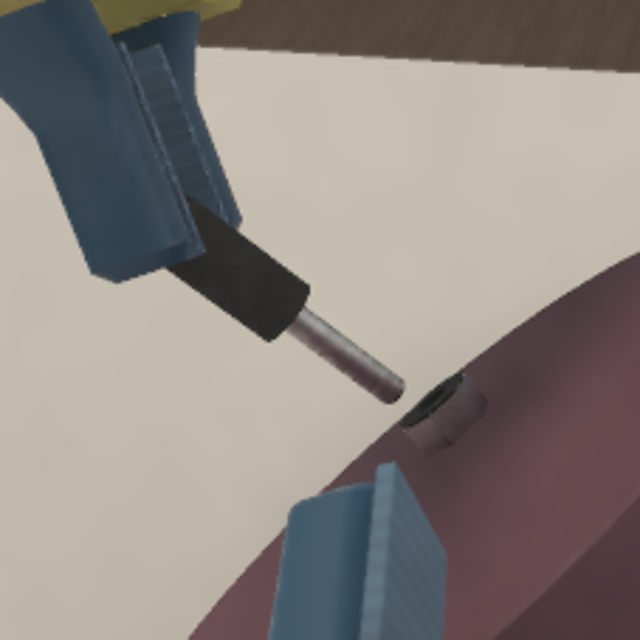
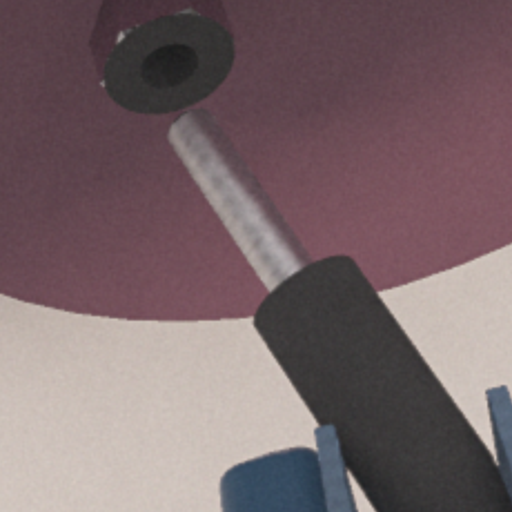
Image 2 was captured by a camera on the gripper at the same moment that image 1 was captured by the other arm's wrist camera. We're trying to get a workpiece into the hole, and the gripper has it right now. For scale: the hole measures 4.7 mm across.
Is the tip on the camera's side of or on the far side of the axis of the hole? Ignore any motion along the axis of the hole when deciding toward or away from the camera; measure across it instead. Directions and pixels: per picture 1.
Far side

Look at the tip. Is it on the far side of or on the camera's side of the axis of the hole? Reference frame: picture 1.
Far side

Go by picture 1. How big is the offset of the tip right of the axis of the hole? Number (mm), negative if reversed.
-3

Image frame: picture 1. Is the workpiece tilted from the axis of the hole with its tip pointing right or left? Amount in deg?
Right, 11 deg

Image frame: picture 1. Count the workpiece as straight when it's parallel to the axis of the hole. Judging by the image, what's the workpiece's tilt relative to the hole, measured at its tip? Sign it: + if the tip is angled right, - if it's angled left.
11°

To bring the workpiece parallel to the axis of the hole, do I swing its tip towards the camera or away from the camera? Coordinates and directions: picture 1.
Towards

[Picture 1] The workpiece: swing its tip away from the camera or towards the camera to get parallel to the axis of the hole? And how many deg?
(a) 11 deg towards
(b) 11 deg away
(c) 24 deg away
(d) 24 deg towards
a
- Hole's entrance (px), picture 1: (432, 399)
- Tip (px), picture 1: (397, 394)
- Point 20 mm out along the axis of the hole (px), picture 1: (328, 282)
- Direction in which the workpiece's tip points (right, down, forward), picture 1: [0.71, 0.57, 0.41]
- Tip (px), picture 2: (186, 121)
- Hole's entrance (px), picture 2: (169, 65)
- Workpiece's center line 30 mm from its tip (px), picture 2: (393, 424)
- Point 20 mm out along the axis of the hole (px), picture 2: (235, 268)
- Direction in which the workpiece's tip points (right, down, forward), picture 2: [-0.47, -0.79, 0.39]
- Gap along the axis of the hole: 3 mm
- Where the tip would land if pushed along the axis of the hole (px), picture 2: (176, 91)
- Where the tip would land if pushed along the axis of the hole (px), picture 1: (414, 413)
